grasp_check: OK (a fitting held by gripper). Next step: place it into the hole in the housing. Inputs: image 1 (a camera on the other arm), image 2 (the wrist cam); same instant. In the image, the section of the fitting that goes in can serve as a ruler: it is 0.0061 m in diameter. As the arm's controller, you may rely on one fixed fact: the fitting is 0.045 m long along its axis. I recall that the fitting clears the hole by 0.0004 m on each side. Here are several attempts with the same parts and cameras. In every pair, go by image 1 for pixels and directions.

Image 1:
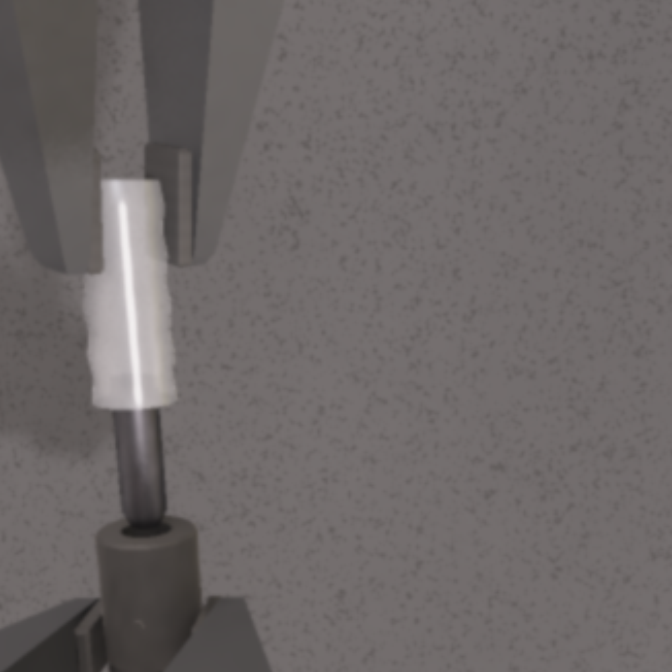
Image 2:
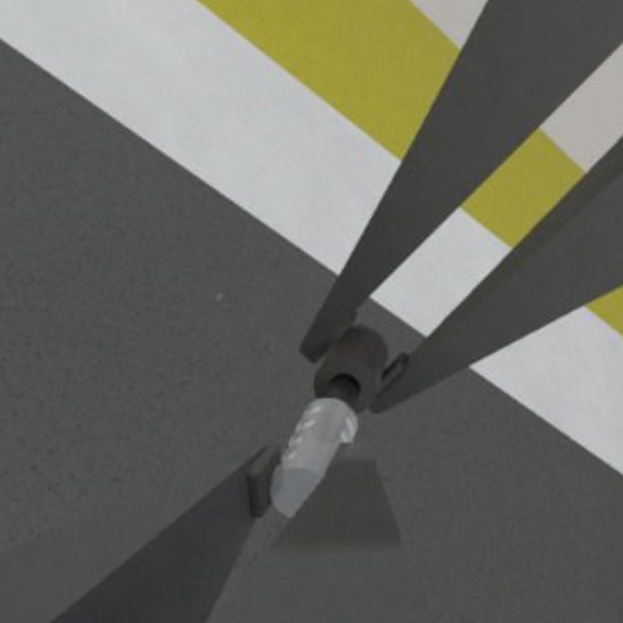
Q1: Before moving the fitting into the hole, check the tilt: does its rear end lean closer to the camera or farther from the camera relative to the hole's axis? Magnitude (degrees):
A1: 0 degrees
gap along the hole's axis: 0.7 mm

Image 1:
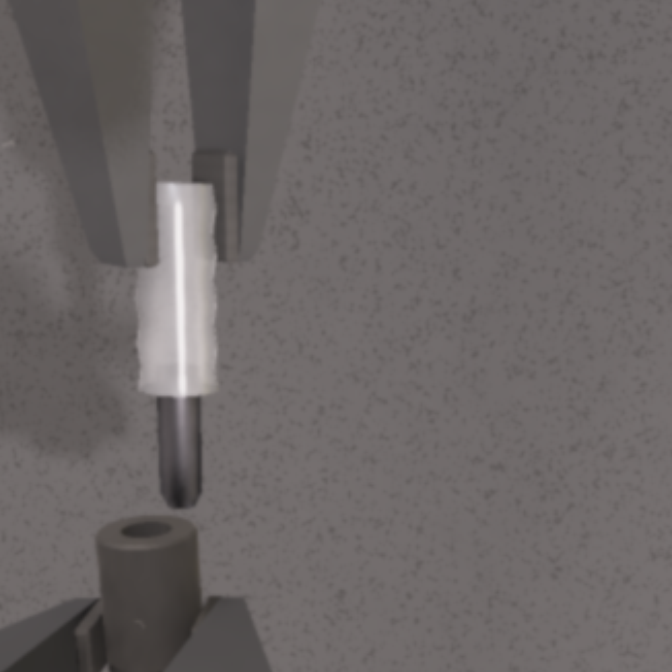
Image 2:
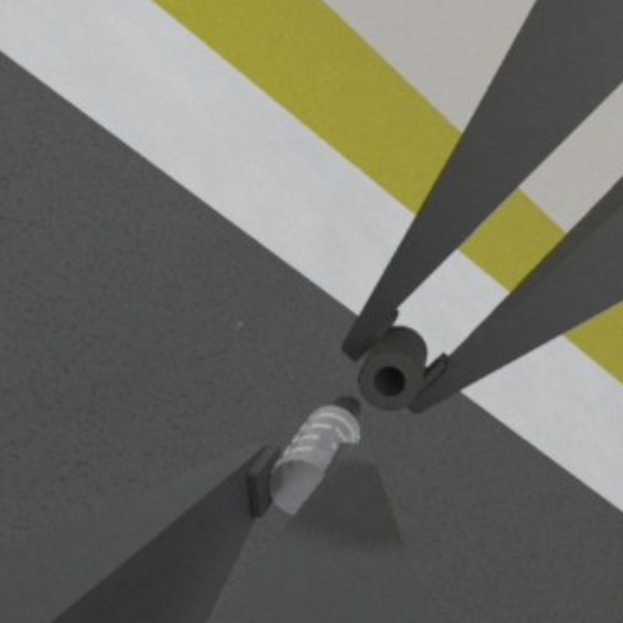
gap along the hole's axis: 0.2 mm

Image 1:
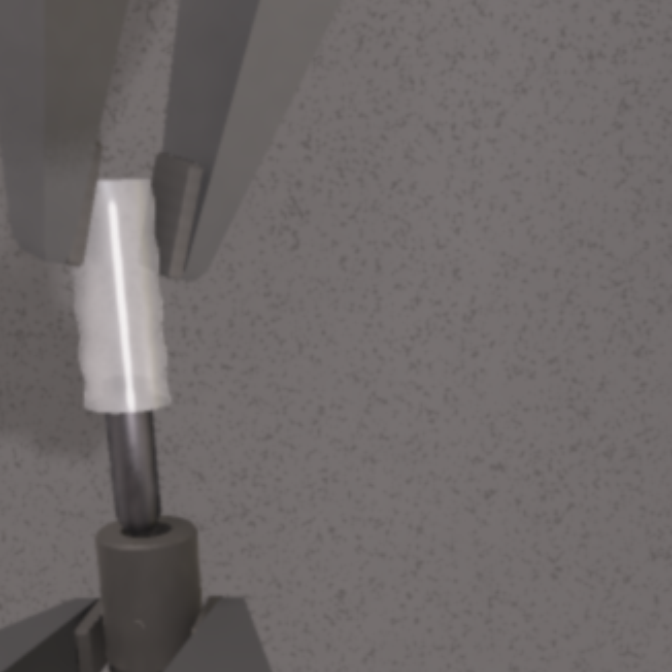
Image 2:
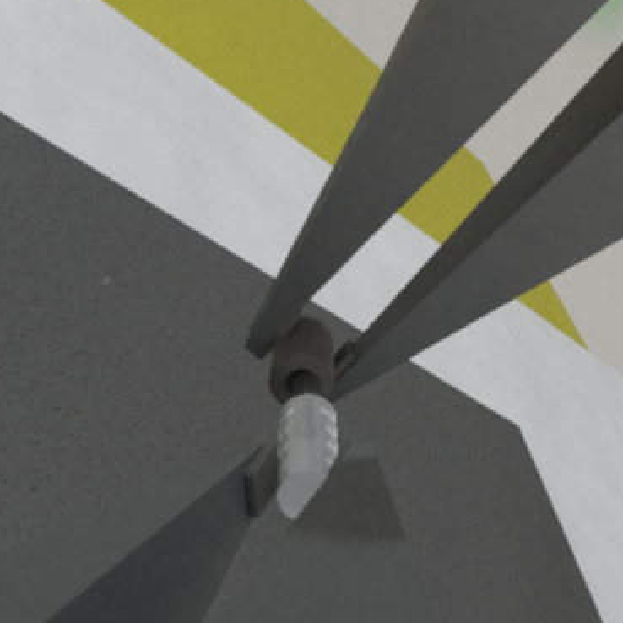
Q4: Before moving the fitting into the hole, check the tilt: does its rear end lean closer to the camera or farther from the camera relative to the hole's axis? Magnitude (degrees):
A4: 0 degrees
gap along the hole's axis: 0.7 mm

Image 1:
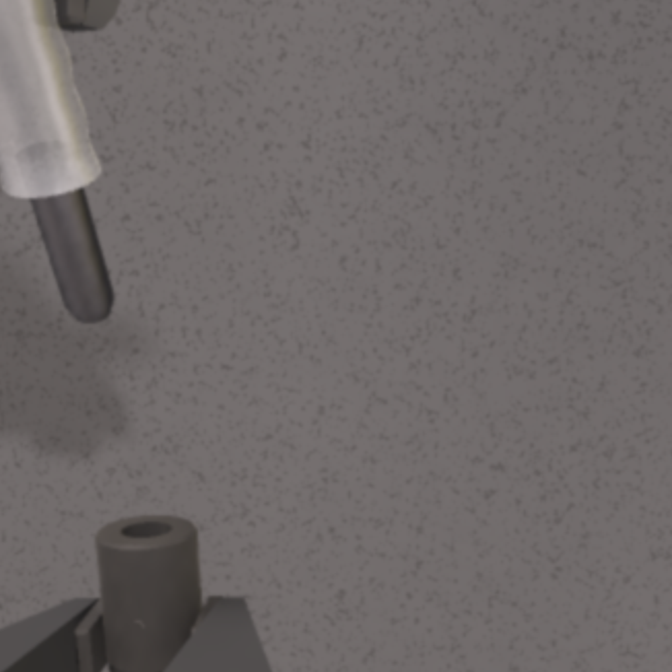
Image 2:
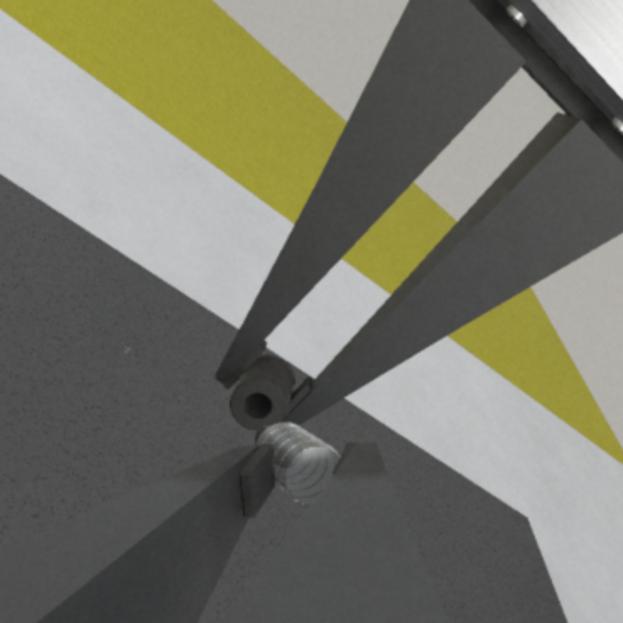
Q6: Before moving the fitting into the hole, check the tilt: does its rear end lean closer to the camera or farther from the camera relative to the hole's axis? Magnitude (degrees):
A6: 19 degrees closer
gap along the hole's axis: 29.7 mm
